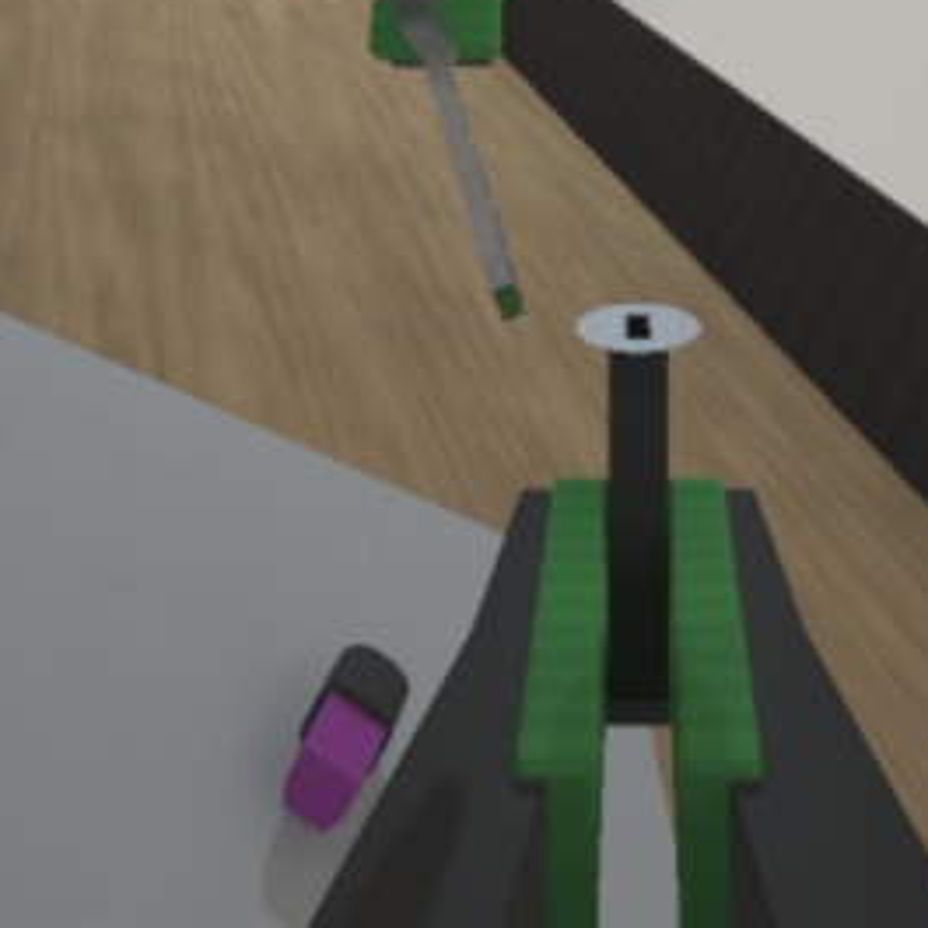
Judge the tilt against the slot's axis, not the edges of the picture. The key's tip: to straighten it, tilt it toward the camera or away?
Away, by 23°.
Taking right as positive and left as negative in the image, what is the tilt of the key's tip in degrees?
20°
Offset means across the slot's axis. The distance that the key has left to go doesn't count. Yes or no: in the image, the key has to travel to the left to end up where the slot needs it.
No
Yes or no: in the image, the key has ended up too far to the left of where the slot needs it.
Yes
